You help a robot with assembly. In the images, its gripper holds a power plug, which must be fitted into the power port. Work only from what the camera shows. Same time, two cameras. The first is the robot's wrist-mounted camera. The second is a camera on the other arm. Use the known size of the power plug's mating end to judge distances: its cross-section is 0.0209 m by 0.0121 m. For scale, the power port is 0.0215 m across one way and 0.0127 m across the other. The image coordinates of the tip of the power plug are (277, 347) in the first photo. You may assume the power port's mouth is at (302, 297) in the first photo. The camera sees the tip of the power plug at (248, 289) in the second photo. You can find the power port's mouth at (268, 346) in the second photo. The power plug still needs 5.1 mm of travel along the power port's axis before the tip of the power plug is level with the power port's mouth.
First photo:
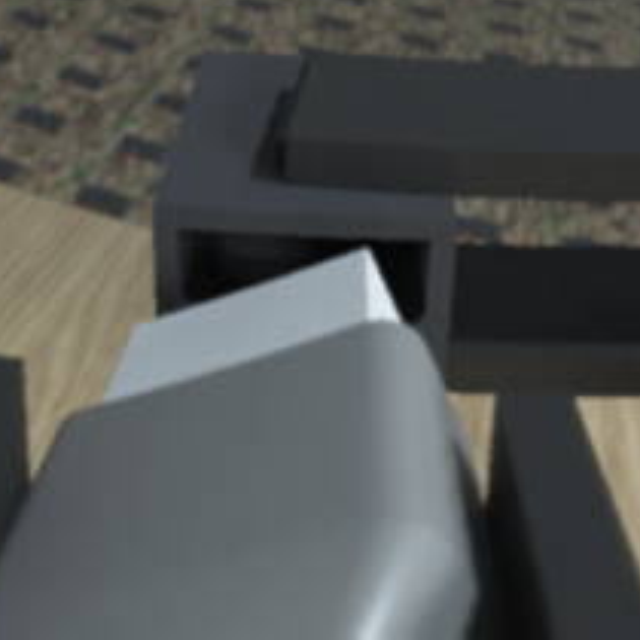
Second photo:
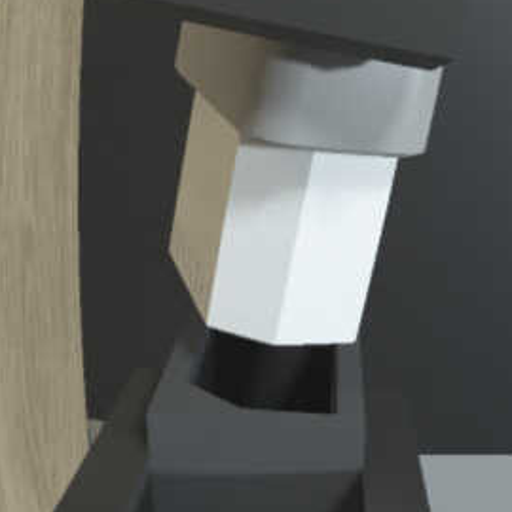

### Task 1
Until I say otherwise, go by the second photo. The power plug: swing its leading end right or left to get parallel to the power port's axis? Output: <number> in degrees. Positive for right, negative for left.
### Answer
8
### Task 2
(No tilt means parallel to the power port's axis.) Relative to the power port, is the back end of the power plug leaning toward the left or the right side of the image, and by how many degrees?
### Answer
Toward the right side, 8 degrees
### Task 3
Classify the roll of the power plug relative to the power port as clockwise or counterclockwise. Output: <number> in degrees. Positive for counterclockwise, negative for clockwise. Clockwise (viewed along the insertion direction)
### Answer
24
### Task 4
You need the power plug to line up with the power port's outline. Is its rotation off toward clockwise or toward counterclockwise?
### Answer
It's off toward counterclockwise.
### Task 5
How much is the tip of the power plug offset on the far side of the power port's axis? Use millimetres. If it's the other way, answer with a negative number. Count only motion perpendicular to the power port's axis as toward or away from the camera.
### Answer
2
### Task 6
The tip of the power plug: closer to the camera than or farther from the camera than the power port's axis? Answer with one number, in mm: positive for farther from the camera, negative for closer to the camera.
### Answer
2
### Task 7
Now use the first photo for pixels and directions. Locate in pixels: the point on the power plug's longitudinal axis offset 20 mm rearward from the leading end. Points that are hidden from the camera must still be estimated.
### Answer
(260, 469)
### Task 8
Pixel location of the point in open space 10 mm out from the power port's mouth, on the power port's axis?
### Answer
(297, 361)
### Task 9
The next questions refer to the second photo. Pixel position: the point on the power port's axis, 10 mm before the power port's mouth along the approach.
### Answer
(271, 250)
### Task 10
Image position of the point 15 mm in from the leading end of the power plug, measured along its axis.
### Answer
(277, 138)
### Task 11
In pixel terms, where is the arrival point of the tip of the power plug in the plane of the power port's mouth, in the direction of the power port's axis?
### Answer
(247, 336)
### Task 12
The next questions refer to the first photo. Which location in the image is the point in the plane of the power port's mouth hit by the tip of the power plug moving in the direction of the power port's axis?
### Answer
(281, 316)
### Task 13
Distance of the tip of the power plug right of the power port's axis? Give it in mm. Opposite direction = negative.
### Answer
-2
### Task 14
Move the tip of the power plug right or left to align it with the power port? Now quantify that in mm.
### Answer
2 mm right
